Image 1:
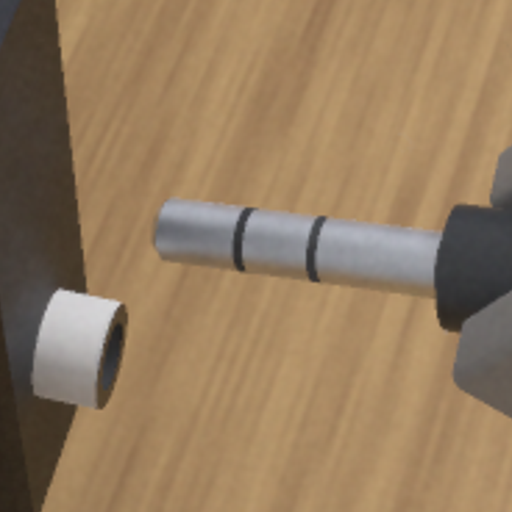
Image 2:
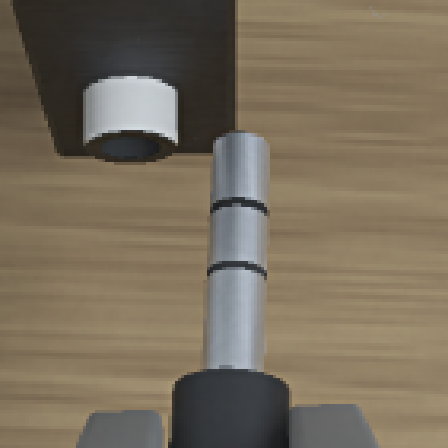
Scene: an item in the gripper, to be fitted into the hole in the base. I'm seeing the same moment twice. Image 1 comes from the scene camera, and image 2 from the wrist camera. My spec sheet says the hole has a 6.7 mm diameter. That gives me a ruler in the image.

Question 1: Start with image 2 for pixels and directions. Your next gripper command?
Tilt the item's tail end 4.0° right and 11.7° away from the camera, pivoting on its tip. Move the item 12.4 mm left and 5.2 mm away from the camera. Then push it straight in.
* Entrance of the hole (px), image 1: (111, 356)
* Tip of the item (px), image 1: (160, 228)
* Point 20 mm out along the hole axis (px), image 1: (313, 399)
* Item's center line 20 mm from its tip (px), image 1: (351, 253)
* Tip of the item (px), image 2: (241, 141)
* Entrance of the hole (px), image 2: (130, 147)
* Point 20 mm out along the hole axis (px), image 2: (132, 318)
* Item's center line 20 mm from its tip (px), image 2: (235, 304)
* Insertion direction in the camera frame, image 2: [-0.04, -0.95, 0.29]
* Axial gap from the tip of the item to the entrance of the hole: 1.6 mm
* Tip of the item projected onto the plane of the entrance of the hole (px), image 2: (241, 128)
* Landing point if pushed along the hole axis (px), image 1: (144, 225)
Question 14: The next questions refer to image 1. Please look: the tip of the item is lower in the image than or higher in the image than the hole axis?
Higher
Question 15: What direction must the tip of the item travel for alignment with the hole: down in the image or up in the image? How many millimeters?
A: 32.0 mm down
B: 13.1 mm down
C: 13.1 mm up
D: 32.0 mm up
B
